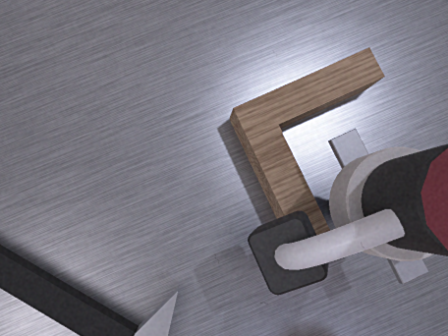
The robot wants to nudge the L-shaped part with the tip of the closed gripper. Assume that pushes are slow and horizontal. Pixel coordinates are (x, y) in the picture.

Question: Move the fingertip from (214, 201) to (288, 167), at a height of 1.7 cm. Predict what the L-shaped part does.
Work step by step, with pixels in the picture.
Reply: In the picture, it goes mostly right.
The center of mass is at (295, 137).
The push's line passes below the center of mass.
Pushing right, below the center of mass, turns it counterclockwise.
Answer: It slides, and turns counterclockwise by about 5° (seen from above).
